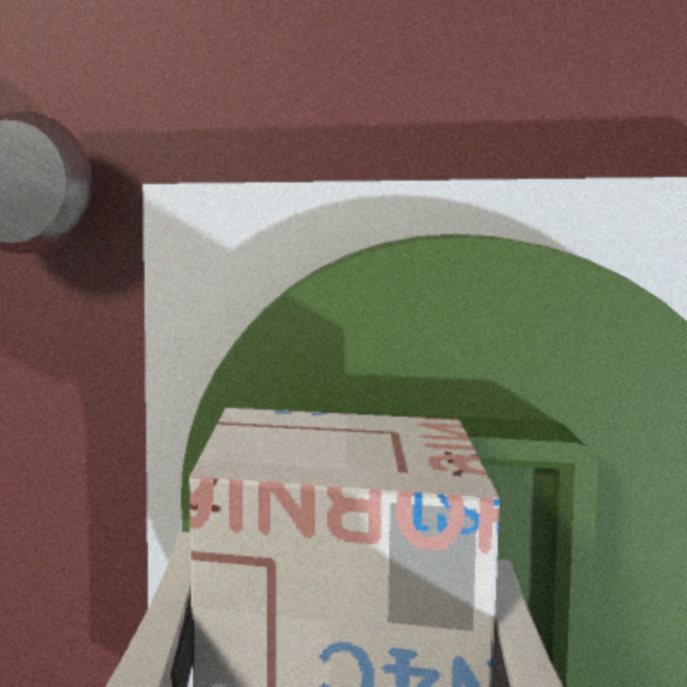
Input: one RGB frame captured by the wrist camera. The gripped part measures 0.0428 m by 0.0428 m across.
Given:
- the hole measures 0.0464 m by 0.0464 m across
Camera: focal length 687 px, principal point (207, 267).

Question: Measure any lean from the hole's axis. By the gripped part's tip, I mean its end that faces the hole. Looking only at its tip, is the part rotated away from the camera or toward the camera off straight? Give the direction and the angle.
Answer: Toward the camera, 2°
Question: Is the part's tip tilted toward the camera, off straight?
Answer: Yes.
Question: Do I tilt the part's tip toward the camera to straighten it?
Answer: No.
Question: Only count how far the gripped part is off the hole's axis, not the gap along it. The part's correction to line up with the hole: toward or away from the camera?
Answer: Away
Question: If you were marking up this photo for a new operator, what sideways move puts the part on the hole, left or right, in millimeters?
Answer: Right, 16.1 mm
